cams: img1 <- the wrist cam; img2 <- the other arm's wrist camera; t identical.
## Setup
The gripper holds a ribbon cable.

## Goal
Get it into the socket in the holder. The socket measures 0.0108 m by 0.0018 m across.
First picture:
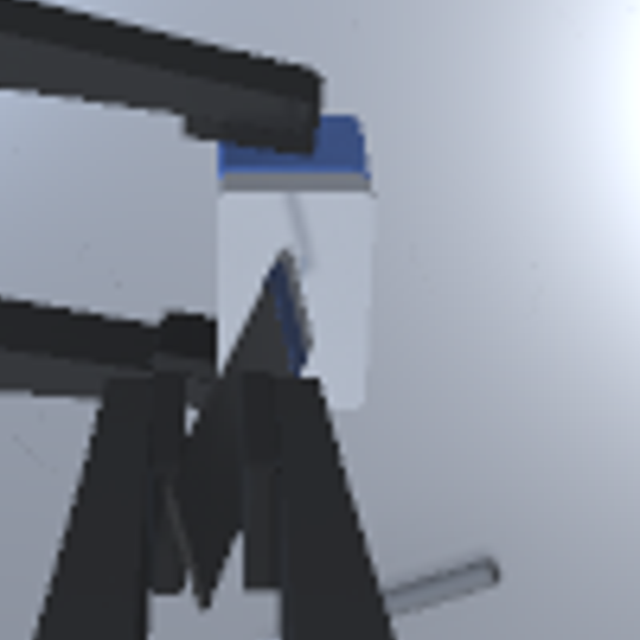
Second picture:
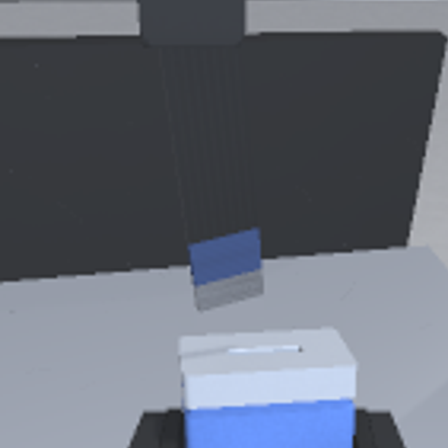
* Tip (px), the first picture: [297, 296]
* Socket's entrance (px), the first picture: [292, 304]
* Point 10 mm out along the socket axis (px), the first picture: [295, 350]
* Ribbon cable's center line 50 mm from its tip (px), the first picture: [185, 548]
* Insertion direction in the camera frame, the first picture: [0.02, -0.51, 0.86]
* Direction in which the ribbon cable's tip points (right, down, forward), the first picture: [0.20, -0.42, 0.88]
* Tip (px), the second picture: [230, 301]
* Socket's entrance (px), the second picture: [264, 350]
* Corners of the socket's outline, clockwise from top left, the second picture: [227, 350], [299, 346], [301, 350], [228, 354]
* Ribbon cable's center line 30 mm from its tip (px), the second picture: [204, 77]
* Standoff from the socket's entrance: 7.6 mm
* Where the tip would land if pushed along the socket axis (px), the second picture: [232, 352]
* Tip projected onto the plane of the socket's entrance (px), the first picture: [295, 263]

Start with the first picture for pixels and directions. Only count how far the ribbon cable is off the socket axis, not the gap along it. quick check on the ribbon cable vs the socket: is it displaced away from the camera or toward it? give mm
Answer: toward the camera, 4.7 mm

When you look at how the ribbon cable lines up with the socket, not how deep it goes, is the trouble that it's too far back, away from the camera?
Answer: No

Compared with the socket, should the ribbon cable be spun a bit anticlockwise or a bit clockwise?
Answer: clockwise

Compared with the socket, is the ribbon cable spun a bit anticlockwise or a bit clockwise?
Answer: anticlockwise

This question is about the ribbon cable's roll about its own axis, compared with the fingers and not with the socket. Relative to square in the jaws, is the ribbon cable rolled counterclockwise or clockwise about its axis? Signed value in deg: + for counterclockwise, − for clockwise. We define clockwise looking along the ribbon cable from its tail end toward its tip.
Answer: 15

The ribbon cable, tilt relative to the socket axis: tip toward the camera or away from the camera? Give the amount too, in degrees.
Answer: Away, 6°

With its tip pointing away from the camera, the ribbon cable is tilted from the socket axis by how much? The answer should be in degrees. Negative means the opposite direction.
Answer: 6

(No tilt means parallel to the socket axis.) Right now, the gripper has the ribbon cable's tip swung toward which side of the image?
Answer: Right

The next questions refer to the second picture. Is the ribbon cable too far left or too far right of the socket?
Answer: left

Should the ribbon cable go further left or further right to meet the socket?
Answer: right
